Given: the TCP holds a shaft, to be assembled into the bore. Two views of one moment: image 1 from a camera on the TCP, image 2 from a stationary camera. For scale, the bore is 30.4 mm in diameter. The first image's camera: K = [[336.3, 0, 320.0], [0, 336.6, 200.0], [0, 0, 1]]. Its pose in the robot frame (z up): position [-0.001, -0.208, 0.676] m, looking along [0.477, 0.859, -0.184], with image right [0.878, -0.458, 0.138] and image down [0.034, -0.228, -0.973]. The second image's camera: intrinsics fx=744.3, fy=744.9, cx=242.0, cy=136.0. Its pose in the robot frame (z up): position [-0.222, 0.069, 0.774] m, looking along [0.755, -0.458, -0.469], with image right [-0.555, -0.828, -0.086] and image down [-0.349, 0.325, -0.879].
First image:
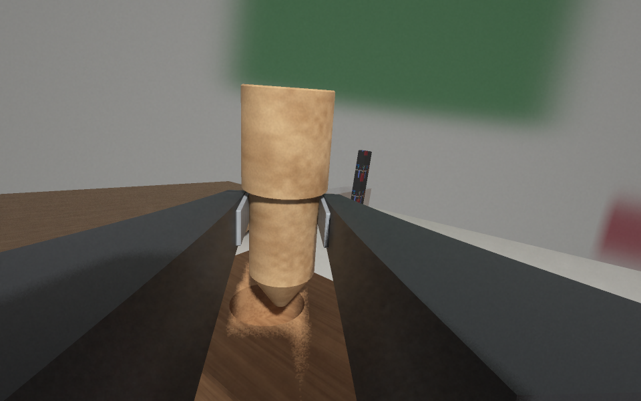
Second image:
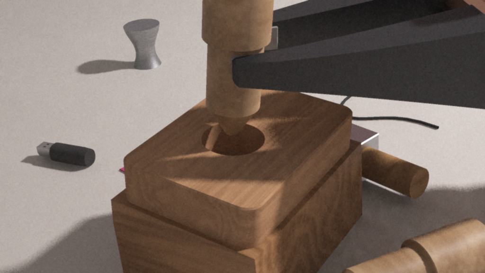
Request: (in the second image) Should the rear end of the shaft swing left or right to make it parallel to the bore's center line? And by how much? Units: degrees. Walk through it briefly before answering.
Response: Tip at (231, 132)
50 mm back along its center line: (236, 36)
If it were straight, that would be at (231, 36)
The difference has a component of 4.5 px right
At about 2.24 px/mm, that's 4.5 / 2.24 = 2.0 mm
Its rear end leans asin(2.0 / 50) = 2° that way, so its tip points left
Answer: 2° left
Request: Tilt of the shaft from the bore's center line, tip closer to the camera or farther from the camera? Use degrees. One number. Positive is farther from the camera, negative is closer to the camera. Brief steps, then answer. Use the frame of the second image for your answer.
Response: If it were straight, the shaft would be seen about 59° from end-on
It's seen about 59° from end-on
Its rear end leans 59 - 59 = 0°
Answer: 0
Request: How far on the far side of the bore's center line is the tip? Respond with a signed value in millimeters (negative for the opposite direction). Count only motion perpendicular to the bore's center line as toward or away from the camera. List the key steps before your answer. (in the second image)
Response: The second image: tip at (231, 132), bore at (233, 138)
The first image: tip at (280, 302), bore at (267, 302)
Let g be the gap along the axis, d the offset away from the second image's camera, and s the offset to the right in the second image
s ≈ -0.9 mm
In the second image it looks 3.0 mm out along the axis: 0.85 g + 0.53 d = 3.0
In the first image it looks 5.3 mm across the axis (right is positive): 0.97 d - 0.24 s = 5.3
Solving: g = 0.3 mm, d = 5.2 mm
Answer: 5.2
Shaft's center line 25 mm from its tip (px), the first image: (282, 247)
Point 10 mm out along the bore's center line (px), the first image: (268, 280)
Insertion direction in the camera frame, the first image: [-0.07, 0.96, 0.27]
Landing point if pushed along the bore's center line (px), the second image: (231, 132)
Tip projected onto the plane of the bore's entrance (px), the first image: (280, 302)
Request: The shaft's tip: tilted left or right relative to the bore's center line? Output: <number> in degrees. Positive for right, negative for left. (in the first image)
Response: 0
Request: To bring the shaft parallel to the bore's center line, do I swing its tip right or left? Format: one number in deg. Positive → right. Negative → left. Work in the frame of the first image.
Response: 0
